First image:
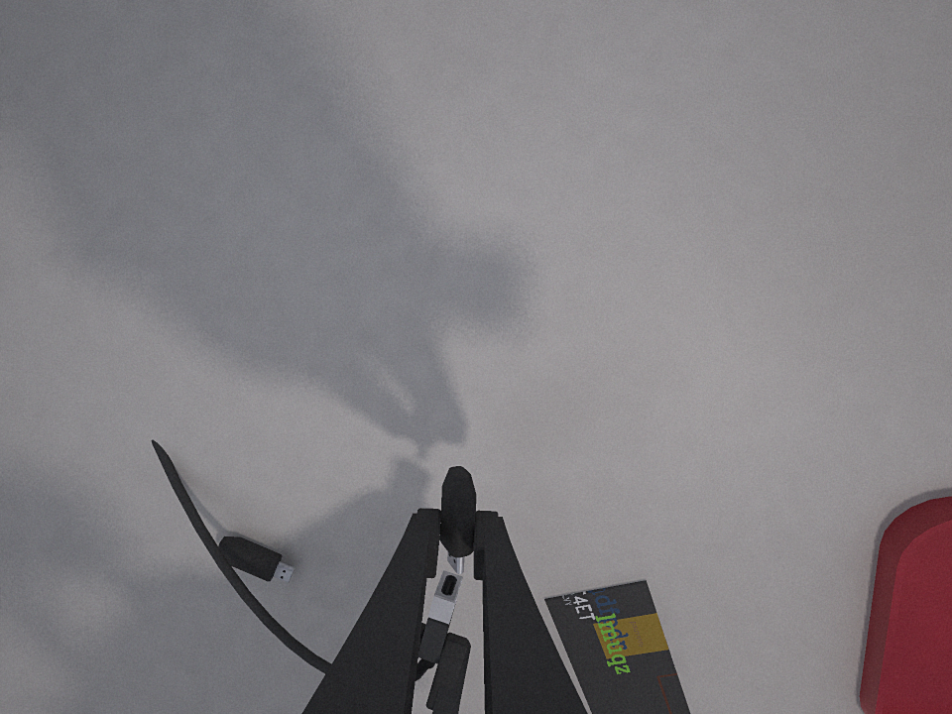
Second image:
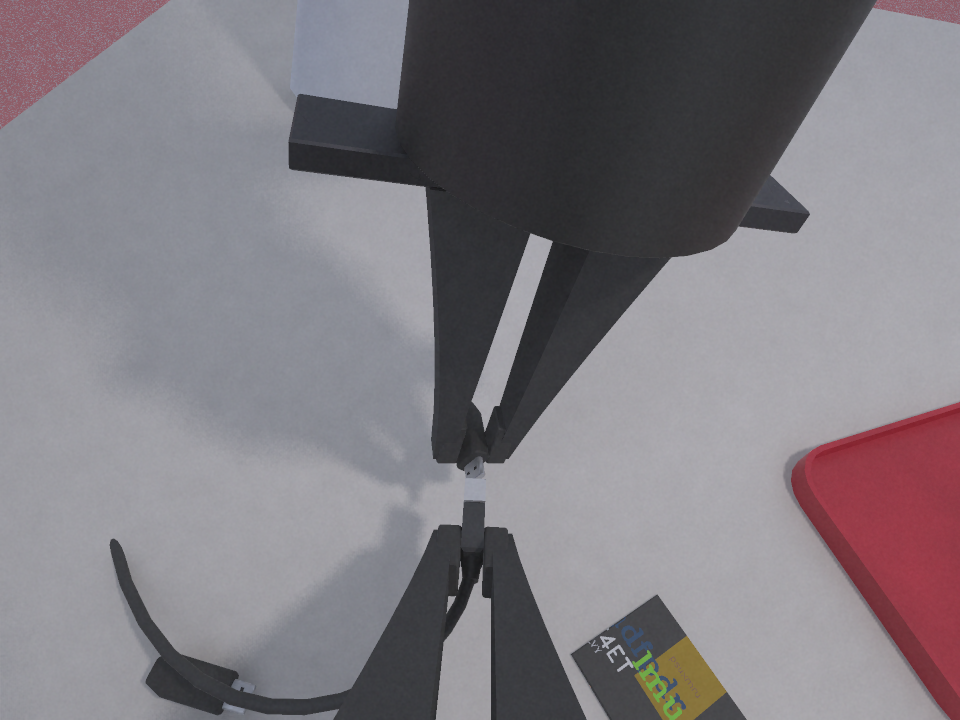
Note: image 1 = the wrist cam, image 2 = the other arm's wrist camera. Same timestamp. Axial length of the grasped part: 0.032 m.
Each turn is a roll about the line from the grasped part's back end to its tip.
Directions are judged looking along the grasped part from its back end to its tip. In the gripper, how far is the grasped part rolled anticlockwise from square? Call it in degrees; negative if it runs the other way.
28
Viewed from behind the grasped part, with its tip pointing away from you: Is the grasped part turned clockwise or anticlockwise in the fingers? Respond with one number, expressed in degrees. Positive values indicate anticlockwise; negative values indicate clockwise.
28
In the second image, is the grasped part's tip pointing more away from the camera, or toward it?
toward
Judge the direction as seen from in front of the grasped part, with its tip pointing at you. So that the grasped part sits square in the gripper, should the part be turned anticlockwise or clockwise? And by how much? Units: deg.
anticlockwise, 28°
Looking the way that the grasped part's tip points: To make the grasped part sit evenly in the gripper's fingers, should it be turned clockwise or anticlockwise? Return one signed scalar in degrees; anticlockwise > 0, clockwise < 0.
-28
